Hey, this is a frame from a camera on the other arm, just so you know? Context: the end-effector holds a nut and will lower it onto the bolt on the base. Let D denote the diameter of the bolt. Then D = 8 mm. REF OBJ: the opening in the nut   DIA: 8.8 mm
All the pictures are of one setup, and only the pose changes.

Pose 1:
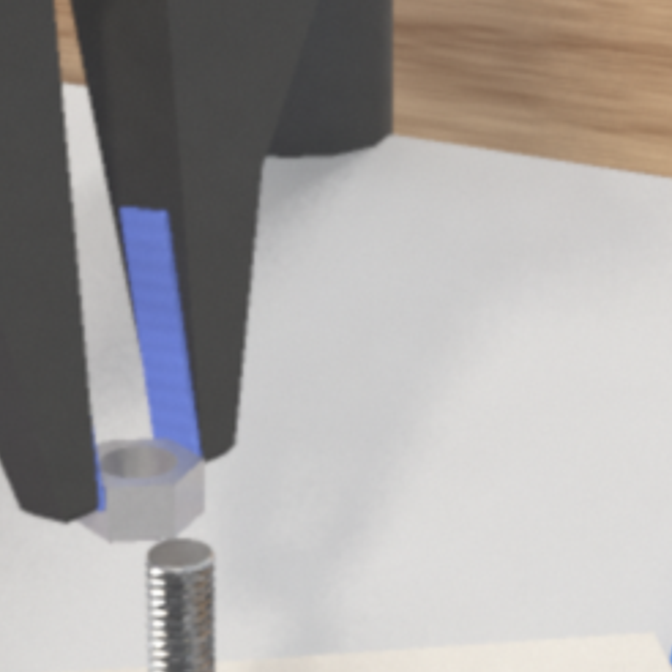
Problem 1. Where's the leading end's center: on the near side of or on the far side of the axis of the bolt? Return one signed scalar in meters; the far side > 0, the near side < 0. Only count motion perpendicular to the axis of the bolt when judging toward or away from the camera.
0.0030
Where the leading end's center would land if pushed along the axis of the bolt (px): (139, 542)
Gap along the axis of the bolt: 0.0031 m

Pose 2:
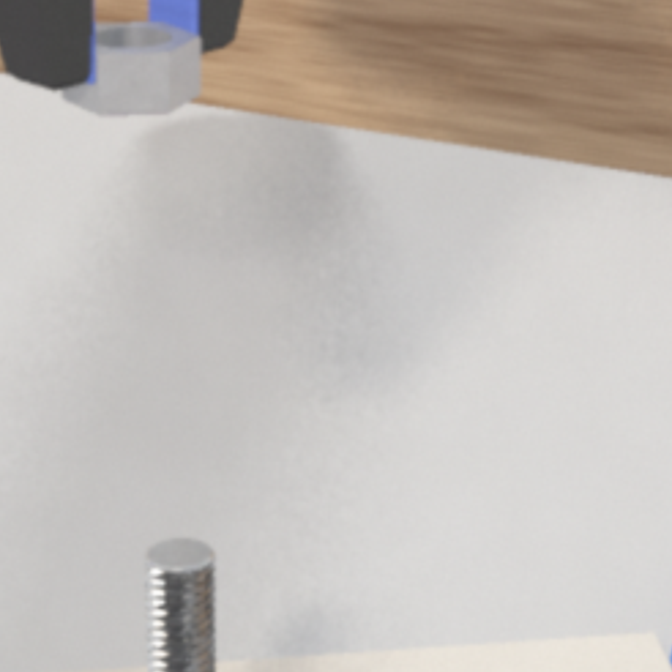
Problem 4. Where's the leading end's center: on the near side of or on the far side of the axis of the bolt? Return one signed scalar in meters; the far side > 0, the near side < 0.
0.0033
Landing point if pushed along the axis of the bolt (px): (140, 540)
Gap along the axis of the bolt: 0.0523 m

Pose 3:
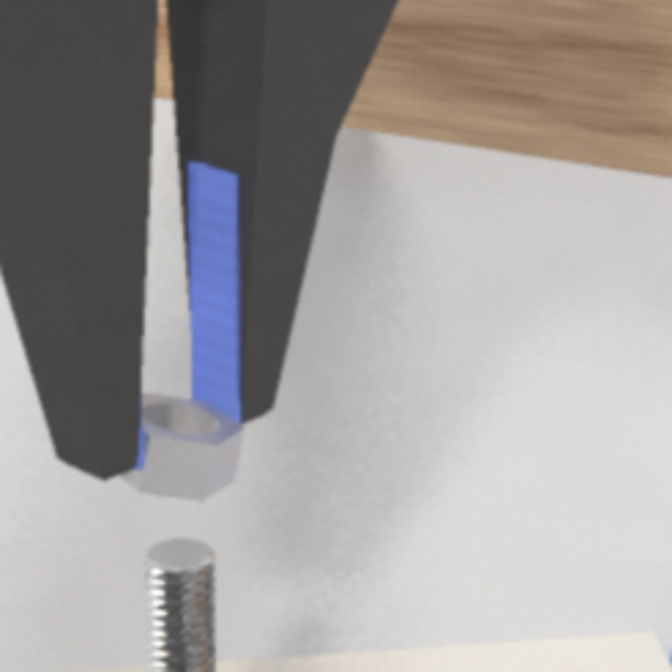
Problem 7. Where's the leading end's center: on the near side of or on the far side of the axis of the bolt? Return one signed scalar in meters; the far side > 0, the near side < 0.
0.0011
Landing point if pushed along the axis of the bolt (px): (170, 548)
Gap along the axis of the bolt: 0.0091 m

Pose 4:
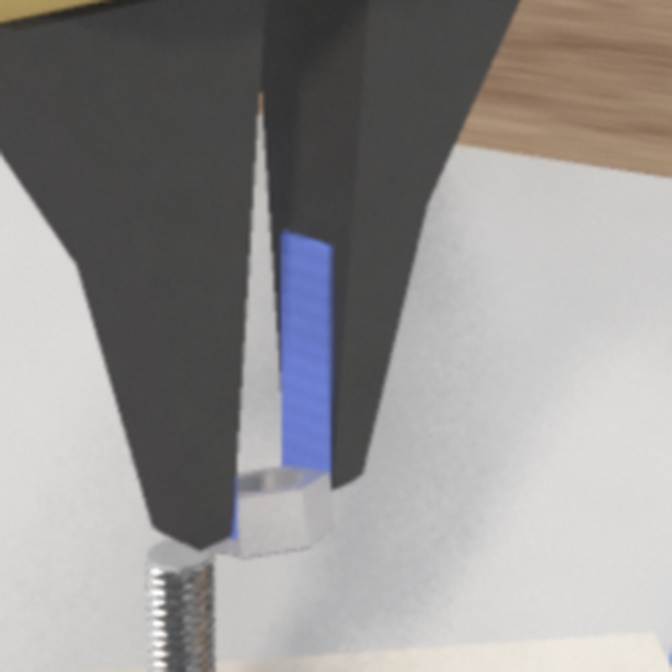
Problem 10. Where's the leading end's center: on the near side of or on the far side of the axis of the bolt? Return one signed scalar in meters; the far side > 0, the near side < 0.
-0.0013
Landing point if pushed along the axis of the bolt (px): (271, 555)
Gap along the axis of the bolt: 0.0018 m

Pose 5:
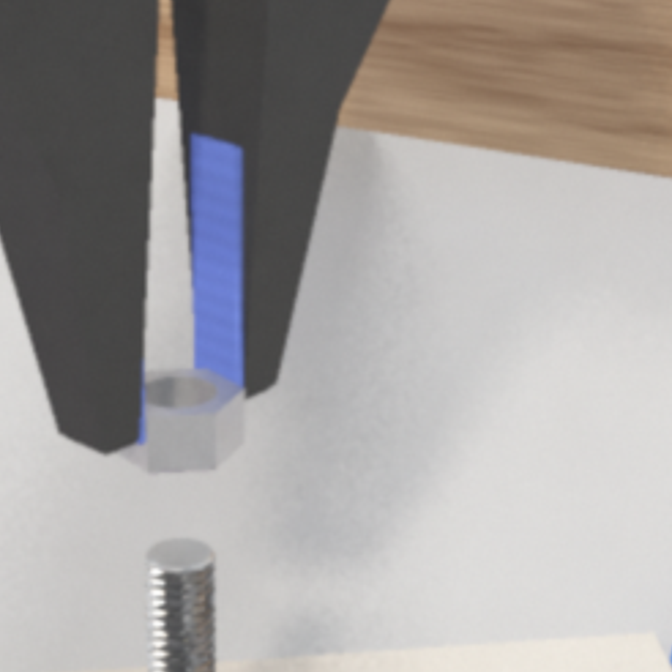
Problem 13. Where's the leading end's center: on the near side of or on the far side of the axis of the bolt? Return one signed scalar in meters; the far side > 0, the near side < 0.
0.0000
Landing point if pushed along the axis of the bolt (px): (179, 552)
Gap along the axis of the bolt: 0.0128 m
